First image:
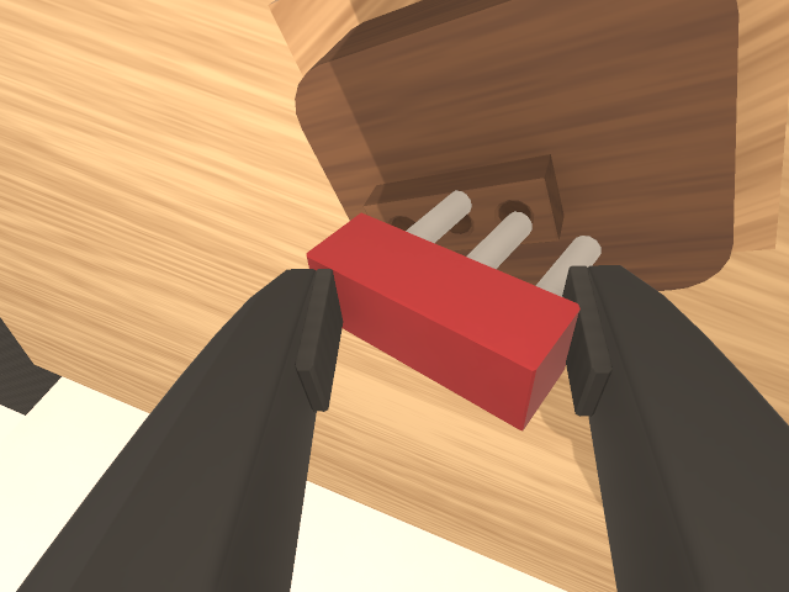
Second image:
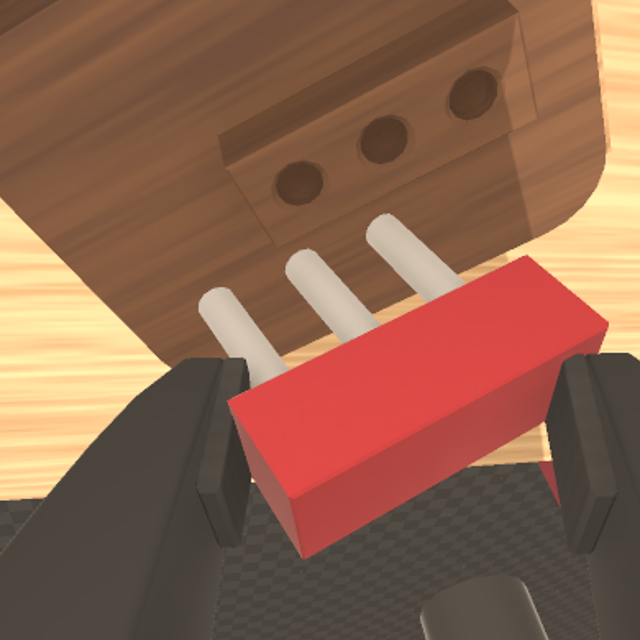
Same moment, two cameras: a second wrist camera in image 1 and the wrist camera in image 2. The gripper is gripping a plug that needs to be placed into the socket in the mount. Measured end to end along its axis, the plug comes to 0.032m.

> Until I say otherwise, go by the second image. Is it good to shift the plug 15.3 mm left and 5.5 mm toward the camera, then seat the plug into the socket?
No. That move goes the wrong way. Swing the plug's back end 17 degrees left and 7 degrees toward the camera, pivoting on its leading end. Roll it 19 degrees counterclockwise, as seen from its back end. Shift the plug 15.3 mm right and 5.5 mm toward the camera. Then guide it straight in.
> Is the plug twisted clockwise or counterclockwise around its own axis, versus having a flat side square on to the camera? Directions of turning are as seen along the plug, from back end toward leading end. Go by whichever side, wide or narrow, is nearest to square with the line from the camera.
clockwise
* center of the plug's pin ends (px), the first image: (519, 223)
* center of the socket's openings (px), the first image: (455, 224)
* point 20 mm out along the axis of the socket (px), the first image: (427, 291)
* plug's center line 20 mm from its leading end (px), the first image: (455, 288)
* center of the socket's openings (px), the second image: (385, 144)
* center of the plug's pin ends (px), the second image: (301, 265)
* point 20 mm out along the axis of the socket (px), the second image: (434, 239)
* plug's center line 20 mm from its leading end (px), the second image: (389, 366)
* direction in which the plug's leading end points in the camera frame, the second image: [-0.51, -0.67, 0.54]
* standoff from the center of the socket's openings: 8.7 mm
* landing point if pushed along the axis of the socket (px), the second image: (289, 225)
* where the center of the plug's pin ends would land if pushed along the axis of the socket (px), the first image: (527, 195)
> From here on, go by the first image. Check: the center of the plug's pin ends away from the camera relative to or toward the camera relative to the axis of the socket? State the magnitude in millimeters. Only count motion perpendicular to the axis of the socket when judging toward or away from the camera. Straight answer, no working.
11.9 mm toward
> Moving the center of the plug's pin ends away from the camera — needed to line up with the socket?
yes
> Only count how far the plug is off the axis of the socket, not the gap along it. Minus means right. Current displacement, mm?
-11.1 mm
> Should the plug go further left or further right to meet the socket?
left
